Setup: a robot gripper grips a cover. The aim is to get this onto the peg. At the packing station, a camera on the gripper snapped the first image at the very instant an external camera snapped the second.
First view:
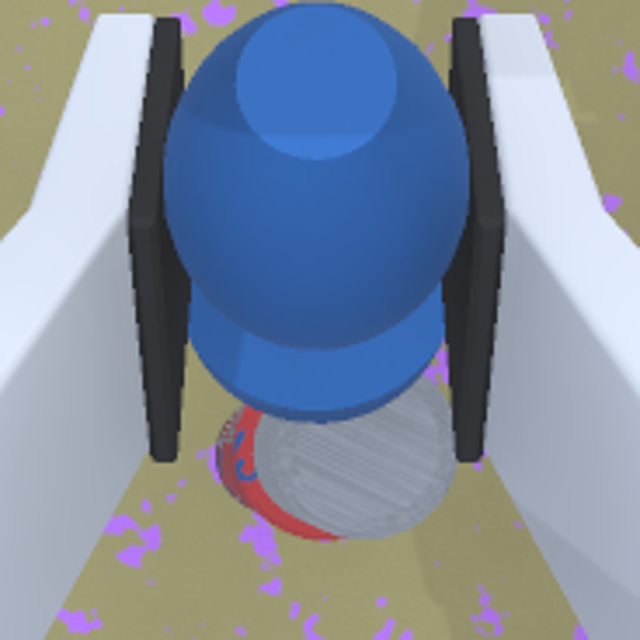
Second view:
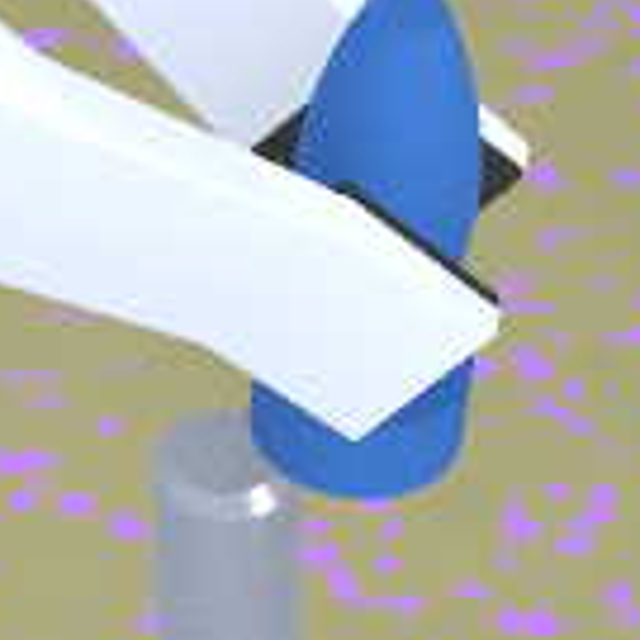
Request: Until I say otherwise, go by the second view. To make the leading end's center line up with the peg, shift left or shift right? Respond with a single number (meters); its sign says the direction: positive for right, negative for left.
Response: -0.014

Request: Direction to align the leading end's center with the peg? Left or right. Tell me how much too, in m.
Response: Left, 0.014 m

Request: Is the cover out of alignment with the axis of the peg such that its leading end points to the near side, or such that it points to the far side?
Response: Near side

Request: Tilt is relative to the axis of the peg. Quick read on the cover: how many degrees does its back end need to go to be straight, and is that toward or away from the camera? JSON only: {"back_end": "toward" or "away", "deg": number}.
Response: {"back_end": "toward", "deg": 3.9}

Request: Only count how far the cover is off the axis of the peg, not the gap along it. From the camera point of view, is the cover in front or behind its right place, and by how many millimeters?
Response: Behind, 3 mm

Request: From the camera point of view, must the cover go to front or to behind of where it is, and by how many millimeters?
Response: To front, 3 mm

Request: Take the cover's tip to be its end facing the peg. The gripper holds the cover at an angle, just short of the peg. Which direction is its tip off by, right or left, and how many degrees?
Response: Left, 4.7 degrees

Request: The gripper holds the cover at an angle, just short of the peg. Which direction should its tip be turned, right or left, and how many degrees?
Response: Right, 4.7 degrees

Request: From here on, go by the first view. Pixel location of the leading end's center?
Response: (316, 288)

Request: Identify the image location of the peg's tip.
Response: (368, 446)

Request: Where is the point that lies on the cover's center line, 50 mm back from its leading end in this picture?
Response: (316, 126)

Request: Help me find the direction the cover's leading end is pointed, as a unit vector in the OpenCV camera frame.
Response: [0.00, 0.35, 0.94]

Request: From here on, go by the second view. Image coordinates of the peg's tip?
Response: (226, 452)

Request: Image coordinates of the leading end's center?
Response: (356, 426)

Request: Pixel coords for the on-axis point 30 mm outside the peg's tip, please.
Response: (224, 256)

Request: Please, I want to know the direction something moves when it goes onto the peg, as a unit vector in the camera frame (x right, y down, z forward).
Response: [-0.04, 0.69, 0.72]

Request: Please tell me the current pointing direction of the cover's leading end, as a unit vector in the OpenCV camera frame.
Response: [-0.12, 0.74, 0.66]

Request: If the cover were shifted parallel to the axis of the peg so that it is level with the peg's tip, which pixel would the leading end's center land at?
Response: (356, 434)

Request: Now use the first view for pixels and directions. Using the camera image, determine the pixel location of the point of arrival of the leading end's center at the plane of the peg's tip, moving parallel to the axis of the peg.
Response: (315, 290)

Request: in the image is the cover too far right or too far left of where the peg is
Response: too far left

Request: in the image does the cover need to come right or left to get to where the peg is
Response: right
